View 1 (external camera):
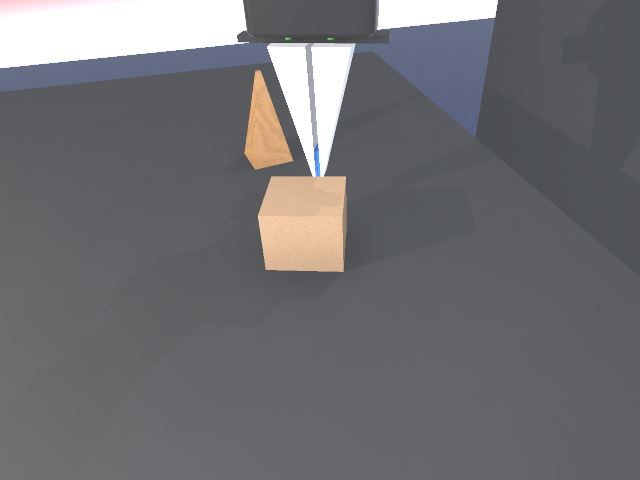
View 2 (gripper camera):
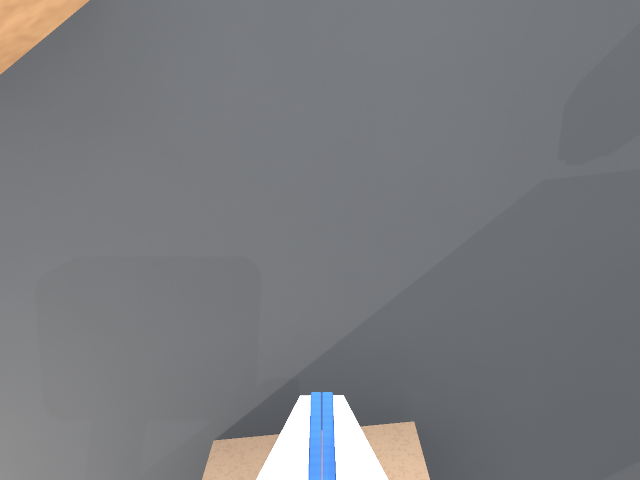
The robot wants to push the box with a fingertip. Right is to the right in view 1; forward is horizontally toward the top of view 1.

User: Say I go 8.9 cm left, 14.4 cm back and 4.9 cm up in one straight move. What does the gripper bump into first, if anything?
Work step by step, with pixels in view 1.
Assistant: Path of the gripper's tip: [319, 174] to [182, 219]
Height above the table: 3.9 cm to 8.9 cm
After 2.8 cm, a finger hits the box at [308, 176].
Answer: The box
